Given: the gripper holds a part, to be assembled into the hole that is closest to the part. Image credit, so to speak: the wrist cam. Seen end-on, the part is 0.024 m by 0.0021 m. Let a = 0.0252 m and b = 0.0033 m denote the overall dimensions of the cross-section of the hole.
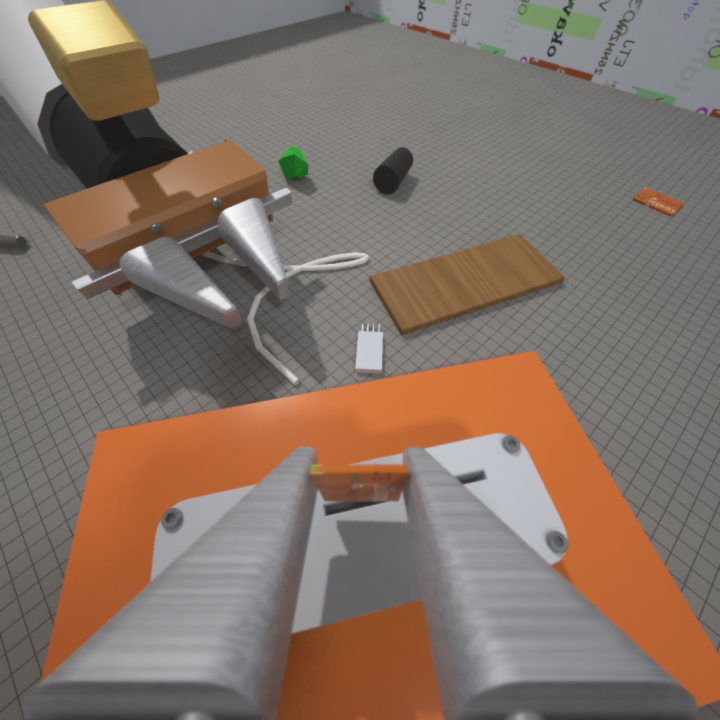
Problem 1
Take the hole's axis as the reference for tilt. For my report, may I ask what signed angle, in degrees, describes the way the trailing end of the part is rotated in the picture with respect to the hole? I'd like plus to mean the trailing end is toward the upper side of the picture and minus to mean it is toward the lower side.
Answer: +2°

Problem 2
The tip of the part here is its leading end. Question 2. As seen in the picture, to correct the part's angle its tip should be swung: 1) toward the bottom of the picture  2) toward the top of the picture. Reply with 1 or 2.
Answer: 2

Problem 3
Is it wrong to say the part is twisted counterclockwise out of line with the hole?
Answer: Yes

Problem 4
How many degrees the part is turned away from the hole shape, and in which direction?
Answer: 12° clockwise

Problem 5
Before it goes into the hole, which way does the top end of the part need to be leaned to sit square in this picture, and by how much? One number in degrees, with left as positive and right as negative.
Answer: -2°

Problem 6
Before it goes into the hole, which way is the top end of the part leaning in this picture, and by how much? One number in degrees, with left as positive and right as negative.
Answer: 2°

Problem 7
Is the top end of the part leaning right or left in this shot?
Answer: Left.
